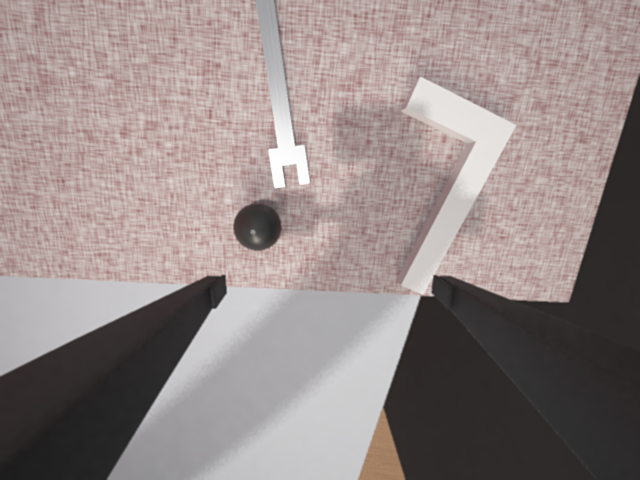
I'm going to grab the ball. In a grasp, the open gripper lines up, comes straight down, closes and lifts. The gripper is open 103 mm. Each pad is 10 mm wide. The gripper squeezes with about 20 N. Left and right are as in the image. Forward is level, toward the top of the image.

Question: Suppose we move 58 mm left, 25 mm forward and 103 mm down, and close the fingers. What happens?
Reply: A finger catches its edge, and pushes it aside.

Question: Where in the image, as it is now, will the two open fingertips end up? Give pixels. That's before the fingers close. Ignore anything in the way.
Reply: (191, 207) and (314, 208)
